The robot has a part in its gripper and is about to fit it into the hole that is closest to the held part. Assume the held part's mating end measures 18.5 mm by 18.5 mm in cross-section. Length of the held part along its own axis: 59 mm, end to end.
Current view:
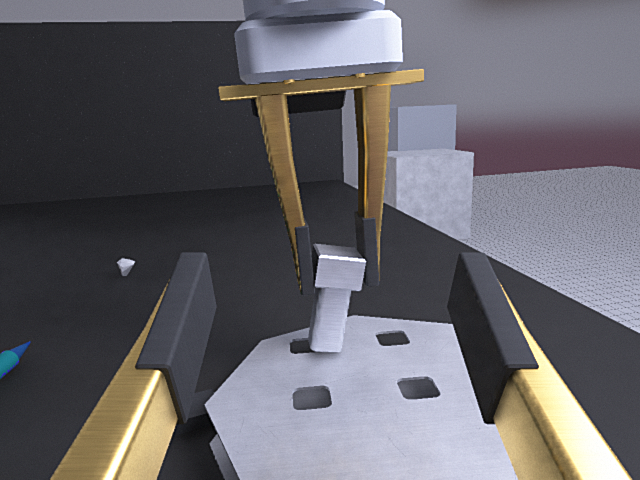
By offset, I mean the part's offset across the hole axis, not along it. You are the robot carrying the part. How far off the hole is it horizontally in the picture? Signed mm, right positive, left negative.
+11.2 mm
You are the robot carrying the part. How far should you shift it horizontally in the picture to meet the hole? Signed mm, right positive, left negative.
-11.2 mm
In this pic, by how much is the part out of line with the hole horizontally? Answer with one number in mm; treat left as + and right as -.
-11.2 mm
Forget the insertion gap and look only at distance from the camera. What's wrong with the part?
Too close to the camera.
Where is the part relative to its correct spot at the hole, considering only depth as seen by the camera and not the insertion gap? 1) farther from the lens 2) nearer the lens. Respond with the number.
2
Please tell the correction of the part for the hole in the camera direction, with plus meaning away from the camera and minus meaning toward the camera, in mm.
+5.4 mm
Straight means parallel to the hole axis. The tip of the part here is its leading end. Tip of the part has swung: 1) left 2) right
1
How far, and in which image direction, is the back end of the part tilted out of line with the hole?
11° to the right
